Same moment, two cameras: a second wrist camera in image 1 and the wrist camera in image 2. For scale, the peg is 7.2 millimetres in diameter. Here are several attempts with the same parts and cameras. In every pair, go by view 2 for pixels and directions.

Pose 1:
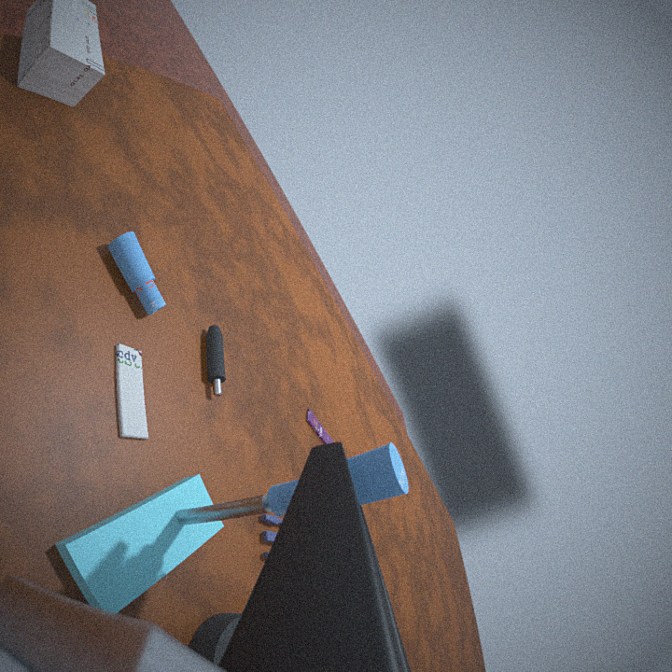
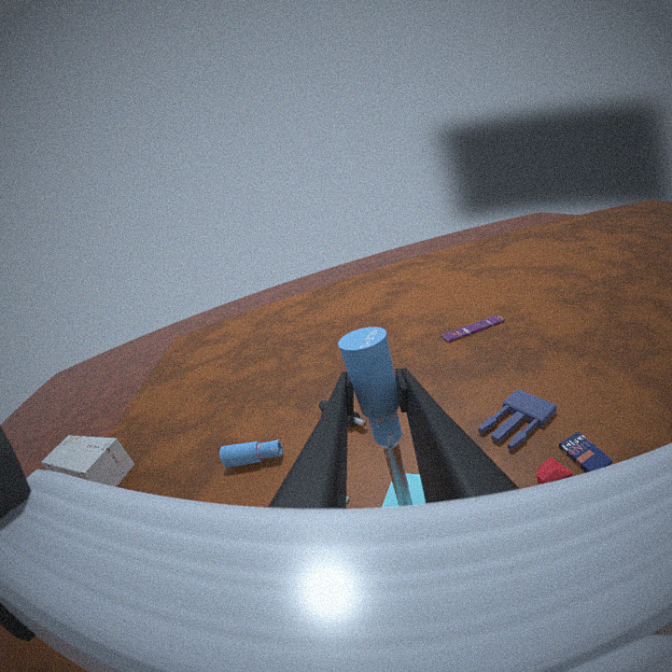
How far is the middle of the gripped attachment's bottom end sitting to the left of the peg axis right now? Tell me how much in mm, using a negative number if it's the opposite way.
0.0

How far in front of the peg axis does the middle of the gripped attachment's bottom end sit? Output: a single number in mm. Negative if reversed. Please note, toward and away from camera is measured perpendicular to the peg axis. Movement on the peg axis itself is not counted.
0.0

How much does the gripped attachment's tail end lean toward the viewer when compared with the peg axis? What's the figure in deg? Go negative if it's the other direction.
0

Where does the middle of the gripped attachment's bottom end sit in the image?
(388, 436)

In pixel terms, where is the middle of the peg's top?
(389, 440)

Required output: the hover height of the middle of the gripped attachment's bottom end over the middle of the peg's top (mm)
2.8

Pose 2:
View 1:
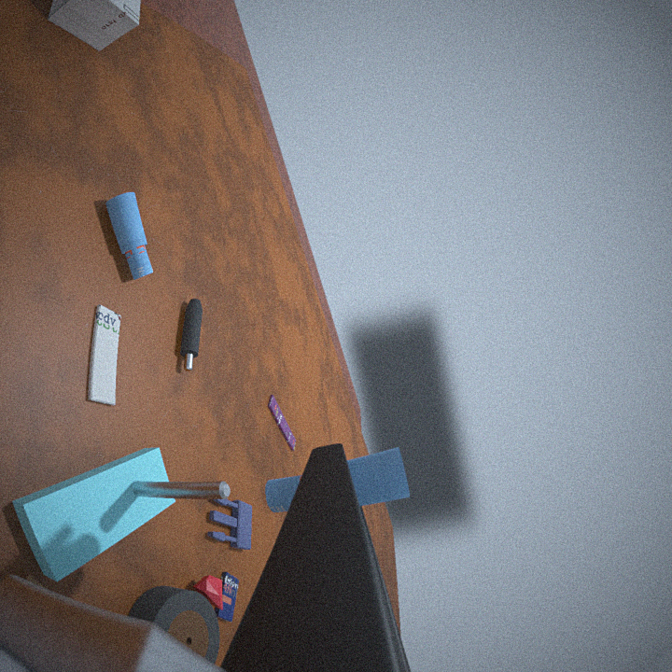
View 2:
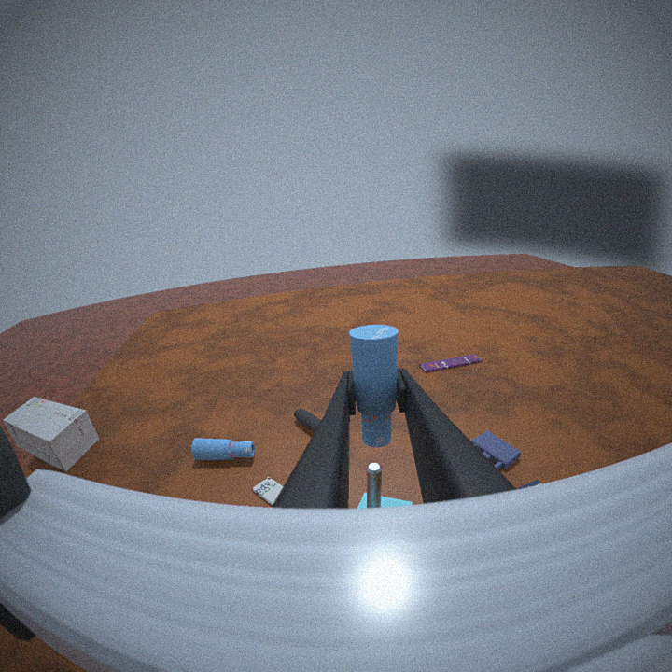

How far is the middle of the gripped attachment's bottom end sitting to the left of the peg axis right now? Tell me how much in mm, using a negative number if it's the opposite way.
-1.1

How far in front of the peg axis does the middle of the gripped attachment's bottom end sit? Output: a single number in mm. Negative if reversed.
+3.2

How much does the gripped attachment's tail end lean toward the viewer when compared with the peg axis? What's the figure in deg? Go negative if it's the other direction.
-5

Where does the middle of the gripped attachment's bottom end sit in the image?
(376, 439)

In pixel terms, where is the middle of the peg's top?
(374, 466)

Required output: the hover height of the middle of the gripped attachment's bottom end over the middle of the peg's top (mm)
19.2

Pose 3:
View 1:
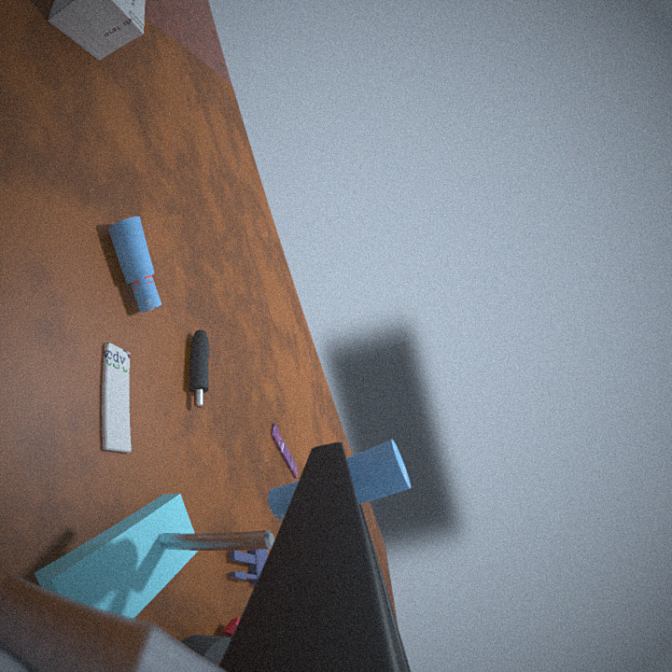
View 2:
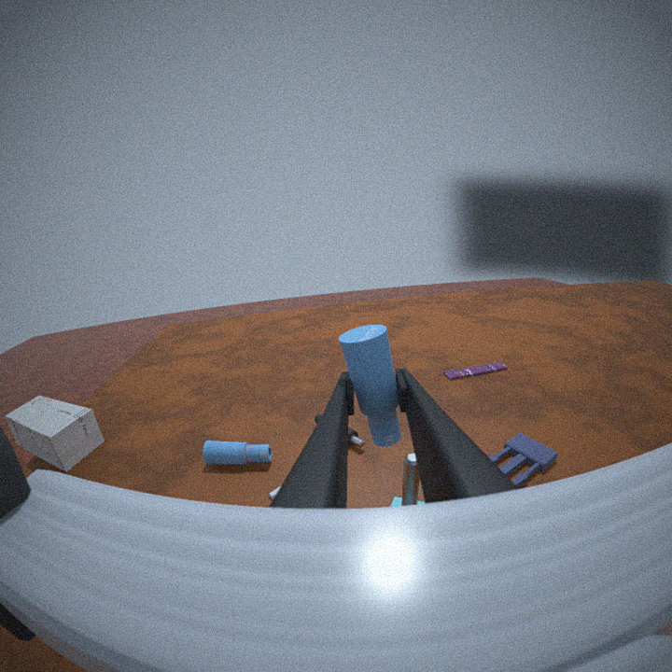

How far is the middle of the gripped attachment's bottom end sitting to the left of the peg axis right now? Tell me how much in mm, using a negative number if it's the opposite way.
+10.8

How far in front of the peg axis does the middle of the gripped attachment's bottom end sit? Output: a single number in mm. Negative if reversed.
-7.1

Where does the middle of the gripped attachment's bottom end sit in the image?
(387, 438)

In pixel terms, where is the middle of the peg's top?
(412, 457)

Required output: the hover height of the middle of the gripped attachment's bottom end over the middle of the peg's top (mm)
4.4

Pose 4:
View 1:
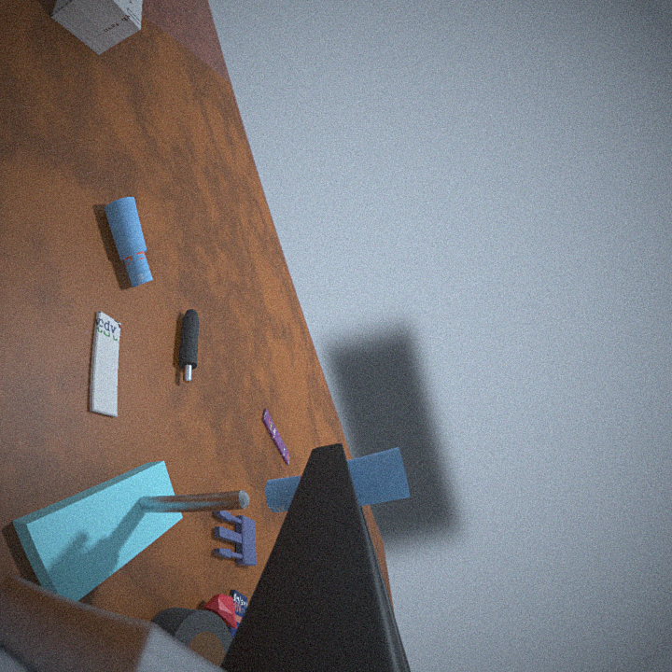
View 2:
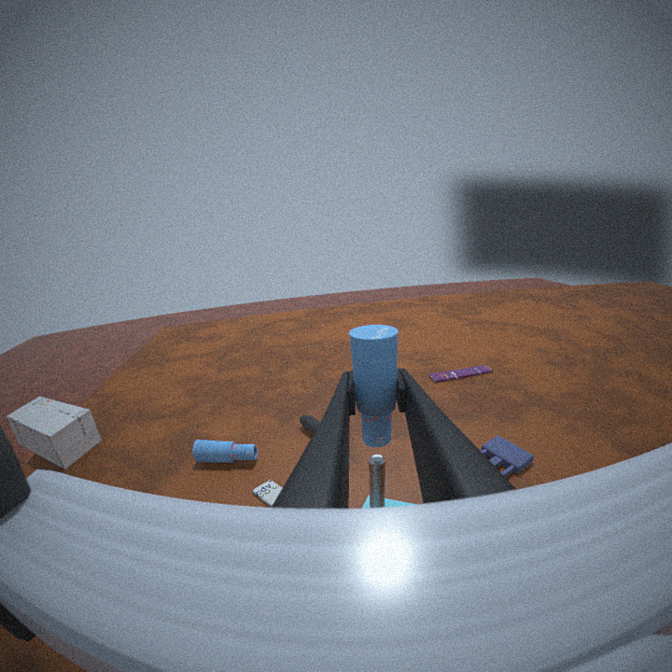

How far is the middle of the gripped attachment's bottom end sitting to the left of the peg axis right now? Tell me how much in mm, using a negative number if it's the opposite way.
0.0

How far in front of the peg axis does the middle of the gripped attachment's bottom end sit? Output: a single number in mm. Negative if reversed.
0.0

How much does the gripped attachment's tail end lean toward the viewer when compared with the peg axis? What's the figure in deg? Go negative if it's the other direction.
0

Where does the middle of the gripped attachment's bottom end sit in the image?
(376, 439)

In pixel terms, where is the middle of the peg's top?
(377, 457)

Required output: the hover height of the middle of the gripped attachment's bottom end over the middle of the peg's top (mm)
9.9

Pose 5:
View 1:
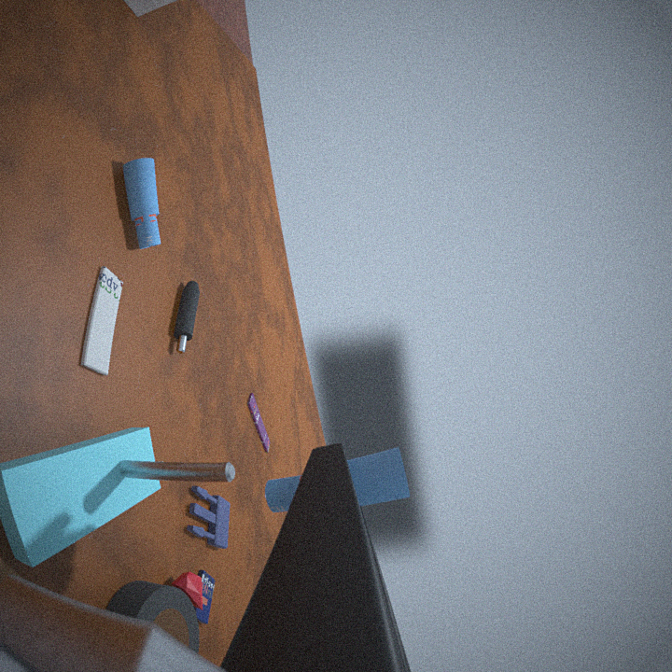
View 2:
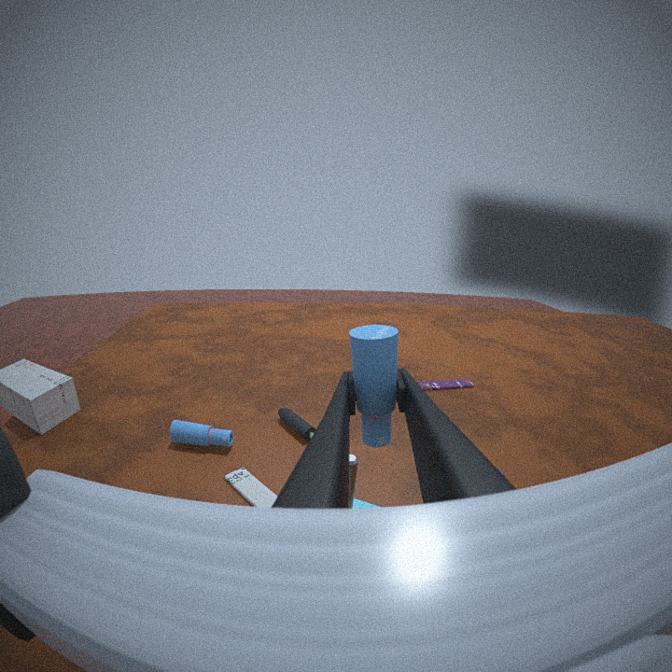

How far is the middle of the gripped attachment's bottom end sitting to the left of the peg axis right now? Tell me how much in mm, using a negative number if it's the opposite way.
-10.2

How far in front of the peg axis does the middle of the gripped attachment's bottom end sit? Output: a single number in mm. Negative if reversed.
+1.3

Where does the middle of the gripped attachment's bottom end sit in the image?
(376, 439)

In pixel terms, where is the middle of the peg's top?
(350, 457)

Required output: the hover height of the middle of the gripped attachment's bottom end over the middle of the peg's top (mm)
12.3
